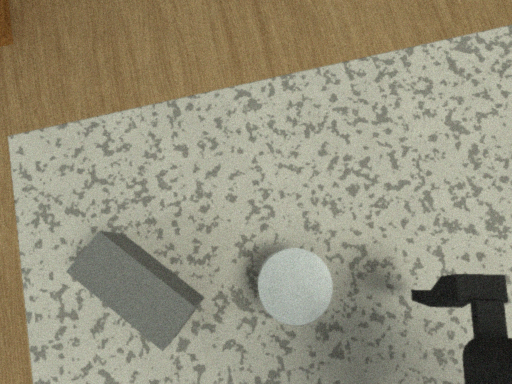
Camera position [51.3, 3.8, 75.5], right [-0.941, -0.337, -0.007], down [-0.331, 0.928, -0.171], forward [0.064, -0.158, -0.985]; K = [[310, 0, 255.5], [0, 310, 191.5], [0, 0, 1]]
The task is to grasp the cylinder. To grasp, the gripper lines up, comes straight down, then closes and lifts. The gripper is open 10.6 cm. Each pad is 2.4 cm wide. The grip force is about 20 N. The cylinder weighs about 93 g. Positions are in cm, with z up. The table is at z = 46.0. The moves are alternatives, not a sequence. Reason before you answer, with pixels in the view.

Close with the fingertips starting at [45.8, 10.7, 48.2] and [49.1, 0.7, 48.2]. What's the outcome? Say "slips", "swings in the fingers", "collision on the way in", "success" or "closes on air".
Open fingertips: [293, 350] and [293, 220]
Their height above the table: 2.2 cm
Way in: clear.
The fingers overlap it by 1.6 cm from their tips.
Width at the pads: 5.8 cm
Once gripped, the pads press on it head-on.
Weight: about 93 g
Center of mass: [292, 283], 0.0 cm horizontally from the middle of where it's gripped
The pads can hold that.
Answer: success

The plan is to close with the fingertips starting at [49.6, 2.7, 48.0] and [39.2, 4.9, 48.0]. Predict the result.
Open fingertips: [280, 241] and [389, 308]
Their height above the table: 2.0 cm
Way in: clear.
The fingers overlap it by 1.7 cm from their tips.
They meet a corner or a slope.
That's too steep for friction to hold.
Answer: It slips out as the fingers close.

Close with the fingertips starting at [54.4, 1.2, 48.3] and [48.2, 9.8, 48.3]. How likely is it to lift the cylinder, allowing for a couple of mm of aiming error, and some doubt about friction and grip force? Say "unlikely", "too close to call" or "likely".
Open fingertips: [234, 206] and [269, 328]
Their height above the table: 2.3 cm
Way in: clear.
The fingers overlap it by 1.5 cm from their tips.
They only catch its edge, so the first finger pushes it aside.
Answer: unlikely

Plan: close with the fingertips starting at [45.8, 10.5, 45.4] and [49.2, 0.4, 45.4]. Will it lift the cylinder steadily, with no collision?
Open fingertips: [290, 337] and [290, 220]
Their height above the table: -0.6 cm
Way in: a finger hits the table at [305, 349].
Answer: No.

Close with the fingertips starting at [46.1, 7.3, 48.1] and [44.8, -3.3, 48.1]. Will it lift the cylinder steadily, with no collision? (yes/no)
Open fingertips: [302, 306] and [353, 195]
Their height above the table: 2.1 cm
Way in: a finger hits the cylinder at [305, 323].
Answer: no
